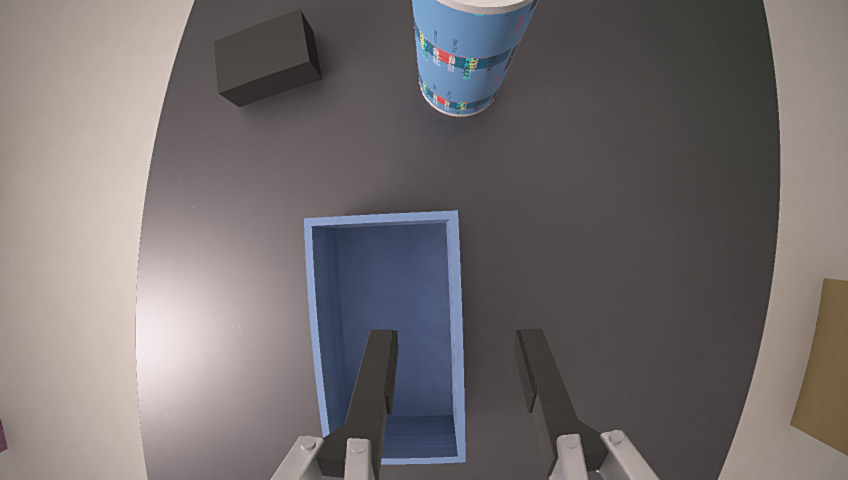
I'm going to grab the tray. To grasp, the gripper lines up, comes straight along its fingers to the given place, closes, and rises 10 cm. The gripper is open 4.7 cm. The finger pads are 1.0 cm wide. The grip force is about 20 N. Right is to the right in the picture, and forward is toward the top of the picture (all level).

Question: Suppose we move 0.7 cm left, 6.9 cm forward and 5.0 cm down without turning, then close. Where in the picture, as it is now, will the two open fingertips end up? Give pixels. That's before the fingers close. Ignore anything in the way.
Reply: [391, 182] and [482, 182]

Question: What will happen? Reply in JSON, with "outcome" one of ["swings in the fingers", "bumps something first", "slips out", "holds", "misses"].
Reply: {"outcome": "misses"}
